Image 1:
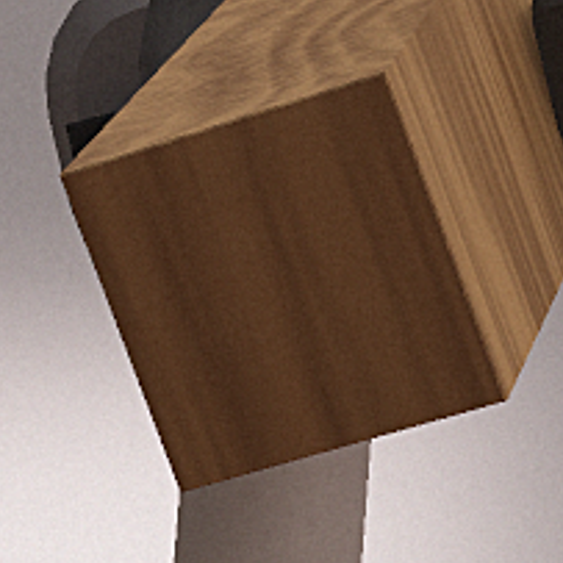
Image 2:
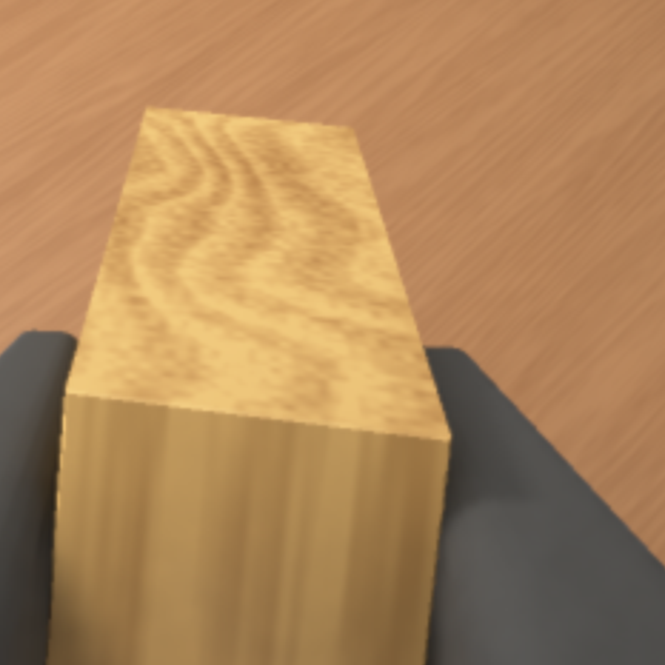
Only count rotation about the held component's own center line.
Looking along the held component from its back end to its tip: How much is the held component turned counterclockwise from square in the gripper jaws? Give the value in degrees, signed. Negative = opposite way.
-4.7
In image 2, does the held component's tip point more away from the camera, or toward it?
away
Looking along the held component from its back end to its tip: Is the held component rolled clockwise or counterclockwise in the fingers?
clockwise
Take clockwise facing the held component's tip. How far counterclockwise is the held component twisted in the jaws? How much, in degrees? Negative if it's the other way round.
4.7
